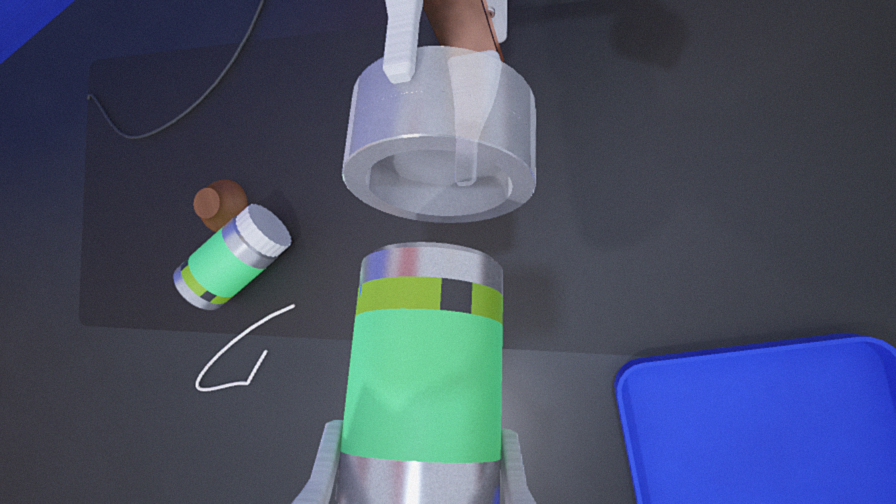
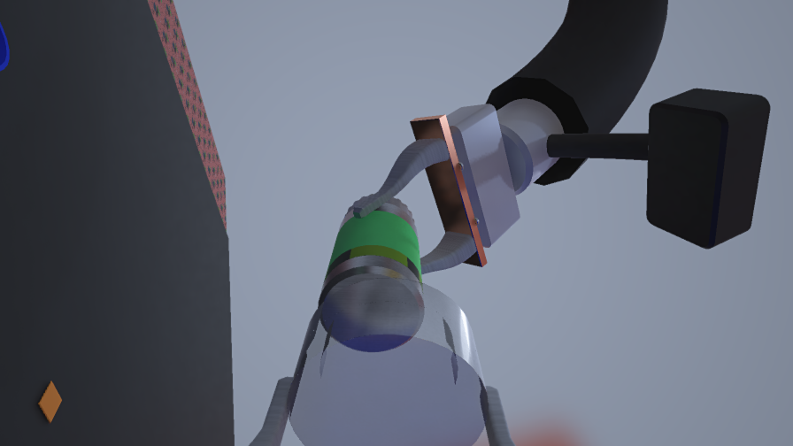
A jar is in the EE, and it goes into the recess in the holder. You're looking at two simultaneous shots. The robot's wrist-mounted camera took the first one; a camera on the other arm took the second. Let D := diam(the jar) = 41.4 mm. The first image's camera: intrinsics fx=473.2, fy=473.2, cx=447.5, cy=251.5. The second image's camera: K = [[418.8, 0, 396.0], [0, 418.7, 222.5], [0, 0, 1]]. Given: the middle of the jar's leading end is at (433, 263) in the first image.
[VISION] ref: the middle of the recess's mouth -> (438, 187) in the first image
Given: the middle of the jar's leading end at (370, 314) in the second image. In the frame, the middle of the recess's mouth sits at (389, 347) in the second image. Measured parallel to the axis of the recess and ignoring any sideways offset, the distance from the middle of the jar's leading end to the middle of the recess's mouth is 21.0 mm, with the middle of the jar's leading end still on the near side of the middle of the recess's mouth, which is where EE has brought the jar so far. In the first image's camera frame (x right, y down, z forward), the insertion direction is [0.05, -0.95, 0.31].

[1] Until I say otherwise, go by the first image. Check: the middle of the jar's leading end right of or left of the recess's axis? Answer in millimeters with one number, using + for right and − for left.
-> -0.3
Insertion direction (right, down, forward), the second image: [0.00, 0.43, -0.90]
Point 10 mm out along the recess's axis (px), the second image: (390, 328)
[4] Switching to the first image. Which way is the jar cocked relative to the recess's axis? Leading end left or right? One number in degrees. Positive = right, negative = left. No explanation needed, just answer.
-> 0.0
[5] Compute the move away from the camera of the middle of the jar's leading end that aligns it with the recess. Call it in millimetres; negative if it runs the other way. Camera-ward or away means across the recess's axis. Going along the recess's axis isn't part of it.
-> -8.0
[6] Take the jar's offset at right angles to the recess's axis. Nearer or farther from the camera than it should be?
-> farther
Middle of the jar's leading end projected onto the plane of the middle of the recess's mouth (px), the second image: (367, 353)
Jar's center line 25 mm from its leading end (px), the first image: (427, 348)
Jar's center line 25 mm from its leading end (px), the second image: (374, 278)
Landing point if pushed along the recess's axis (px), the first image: (437, 198)
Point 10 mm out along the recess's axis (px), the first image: (437, 219)
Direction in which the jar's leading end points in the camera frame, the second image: [0.00, 0.43, -0.90]
